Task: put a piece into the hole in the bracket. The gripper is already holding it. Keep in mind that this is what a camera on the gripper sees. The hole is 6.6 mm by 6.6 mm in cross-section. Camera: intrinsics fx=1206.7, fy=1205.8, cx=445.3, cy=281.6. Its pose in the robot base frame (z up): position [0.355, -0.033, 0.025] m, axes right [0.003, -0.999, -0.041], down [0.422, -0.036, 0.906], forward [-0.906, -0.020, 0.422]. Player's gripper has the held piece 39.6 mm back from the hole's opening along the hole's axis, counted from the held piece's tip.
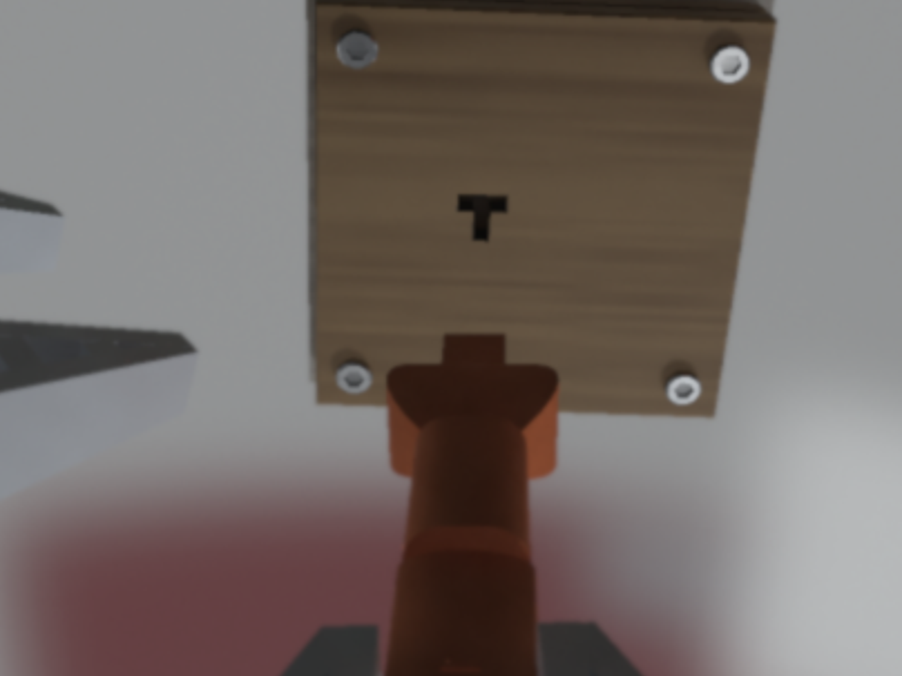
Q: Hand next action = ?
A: Tilt the piece's rear end 3° to the right, pivoting on its leading end. Roll it 3° clockwise, as seen from its rear end. Shift the piece 1.9 mm to the right. Then guide it straight in.
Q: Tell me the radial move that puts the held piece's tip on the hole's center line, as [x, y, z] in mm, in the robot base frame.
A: [0.0, -1.9, 0.1]
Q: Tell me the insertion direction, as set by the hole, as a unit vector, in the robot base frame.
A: [-1.00, 0.00, 0.00]
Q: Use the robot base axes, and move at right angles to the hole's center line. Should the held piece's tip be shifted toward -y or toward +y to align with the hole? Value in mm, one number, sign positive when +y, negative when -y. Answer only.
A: -1.9
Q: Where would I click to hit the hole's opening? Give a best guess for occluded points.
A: (481,218)
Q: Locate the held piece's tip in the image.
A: (475,359)
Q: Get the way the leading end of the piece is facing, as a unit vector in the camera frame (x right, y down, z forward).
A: [0.04, -0.43, 0.90]
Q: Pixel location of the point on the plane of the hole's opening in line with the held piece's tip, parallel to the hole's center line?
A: (467,217)
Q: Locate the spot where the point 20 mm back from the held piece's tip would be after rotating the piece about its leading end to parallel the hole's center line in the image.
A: (480,467)
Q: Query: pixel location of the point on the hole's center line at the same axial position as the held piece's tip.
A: (493,360)
